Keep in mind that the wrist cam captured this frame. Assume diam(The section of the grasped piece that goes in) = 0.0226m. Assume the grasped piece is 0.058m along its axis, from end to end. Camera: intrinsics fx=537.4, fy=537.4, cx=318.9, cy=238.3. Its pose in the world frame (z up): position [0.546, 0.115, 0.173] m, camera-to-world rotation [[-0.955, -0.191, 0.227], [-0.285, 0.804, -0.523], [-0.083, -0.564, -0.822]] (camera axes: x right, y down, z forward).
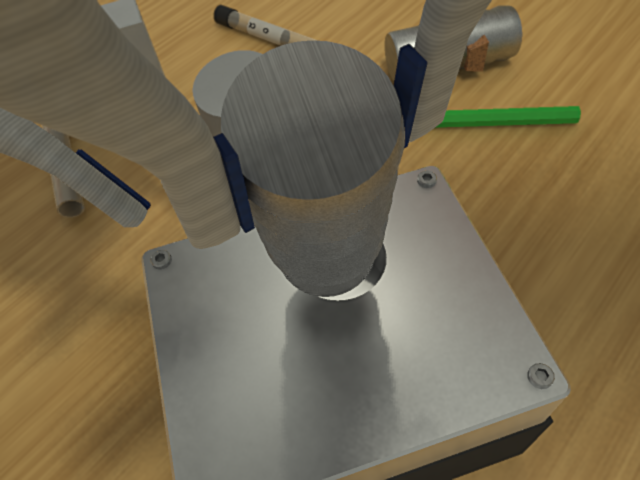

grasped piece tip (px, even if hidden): (326, 249)
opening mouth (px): (338, 257)
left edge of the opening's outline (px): (291, 263)
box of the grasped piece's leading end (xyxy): [279, 206, 372, 295]
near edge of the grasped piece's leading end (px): (330, 295)
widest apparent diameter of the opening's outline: 95 px
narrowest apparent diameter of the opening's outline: 80 px
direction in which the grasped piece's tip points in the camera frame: [0.05, 0.31, 0.95]
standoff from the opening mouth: 15 mm
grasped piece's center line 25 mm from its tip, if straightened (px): (316, 177)
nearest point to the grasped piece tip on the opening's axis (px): (335, 224)
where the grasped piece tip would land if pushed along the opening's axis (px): (330, 281)

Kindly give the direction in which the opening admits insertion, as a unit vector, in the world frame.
[0.00, 0.00, -1.00]

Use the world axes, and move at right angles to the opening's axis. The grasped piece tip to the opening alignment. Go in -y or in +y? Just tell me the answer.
-y

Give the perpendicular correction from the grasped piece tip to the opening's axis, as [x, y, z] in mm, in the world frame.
[-0.3, -7.2, 0.0]

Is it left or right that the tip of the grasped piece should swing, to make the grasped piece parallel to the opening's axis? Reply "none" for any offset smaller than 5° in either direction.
none

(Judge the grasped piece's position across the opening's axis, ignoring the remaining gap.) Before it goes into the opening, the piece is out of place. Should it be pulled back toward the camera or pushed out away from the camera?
Pushed out

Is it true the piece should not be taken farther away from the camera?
No

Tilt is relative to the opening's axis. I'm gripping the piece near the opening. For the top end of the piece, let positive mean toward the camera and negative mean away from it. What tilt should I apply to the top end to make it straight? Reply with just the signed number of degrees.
-16
